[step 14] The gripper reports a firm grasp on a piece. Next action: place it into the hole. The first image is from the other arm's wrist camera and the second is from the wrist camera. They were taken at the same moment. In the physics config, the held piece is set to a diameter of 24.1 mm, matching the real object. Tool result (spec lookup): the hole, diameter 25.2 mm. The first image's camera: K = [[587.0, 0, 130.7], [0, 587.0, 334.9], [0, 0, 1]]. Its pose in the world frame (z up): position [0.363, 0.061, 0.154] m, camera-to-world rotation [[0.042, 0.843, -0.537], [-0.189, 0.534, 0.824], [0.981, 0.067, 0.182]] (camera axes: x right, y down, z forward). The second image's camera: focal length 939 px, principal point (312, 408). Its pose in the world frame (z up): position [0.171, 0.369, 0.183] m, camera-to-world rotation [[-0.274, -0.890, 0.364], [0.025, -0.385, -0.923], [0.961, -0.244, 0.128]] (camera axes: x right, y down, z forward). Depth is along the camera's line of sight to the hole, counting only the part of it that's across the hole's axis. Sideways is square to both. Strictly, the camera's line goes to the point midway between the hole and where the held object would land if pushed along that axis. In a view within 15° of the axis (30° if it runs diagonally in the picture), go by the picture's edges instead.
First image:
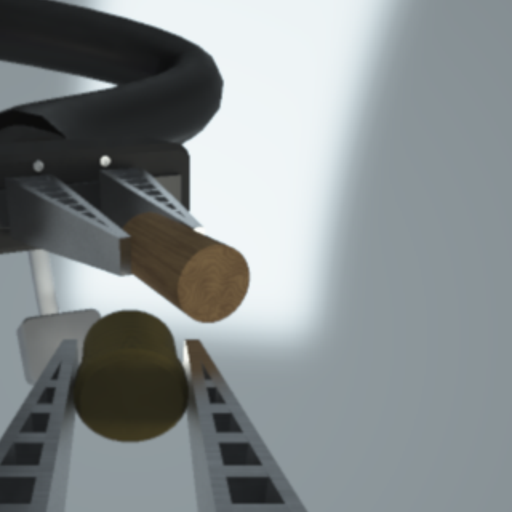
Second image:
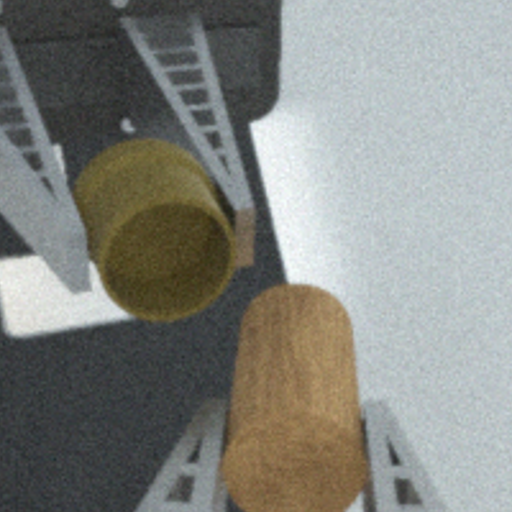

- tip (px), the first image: (214, 284)
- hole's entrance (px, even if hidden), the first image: (129, 350)
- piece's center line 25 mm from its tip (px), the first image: (177, 263)
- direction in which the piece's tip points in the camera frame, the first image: [0.37, 0.36, -0.86]
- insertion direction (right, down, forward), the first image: [0.03, 0.51, -0.86]
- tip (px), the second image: (296, 334)
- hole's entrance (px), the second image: (169, 261)
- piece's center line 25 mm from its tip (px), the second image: (295, 394)
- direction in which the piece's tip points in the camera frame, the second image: [-0.01, -0.53, 0.85]
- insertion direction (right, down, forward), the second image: [-0.35, -0.60, 0.72]
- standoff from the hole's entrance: 5.7 mm
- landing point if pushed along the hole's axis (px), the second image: (287, 319)
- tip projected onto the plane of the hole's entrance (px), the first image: (217, 293)
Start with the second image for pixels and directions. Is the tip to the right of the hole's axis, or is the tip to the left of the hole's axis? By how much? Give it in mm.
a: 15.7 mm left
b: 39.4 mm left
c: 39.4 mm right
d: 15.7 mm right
d
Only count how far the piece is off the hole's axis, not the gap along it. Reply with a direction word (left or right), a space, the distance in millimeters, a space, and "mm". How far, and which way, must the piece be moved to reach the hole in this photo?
left 15.7 mm
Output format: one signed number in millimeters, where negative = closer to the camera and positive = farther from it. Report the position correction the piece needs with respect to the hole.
-27.3
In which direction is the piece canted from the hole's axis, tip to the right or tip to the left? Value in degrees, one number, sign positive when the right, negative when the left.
15
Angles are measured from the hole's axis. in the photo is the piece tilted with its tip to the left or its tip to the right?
right
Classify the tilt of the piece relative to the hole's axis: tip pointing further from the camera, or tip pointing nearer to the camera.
further
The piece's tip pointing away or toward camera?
away
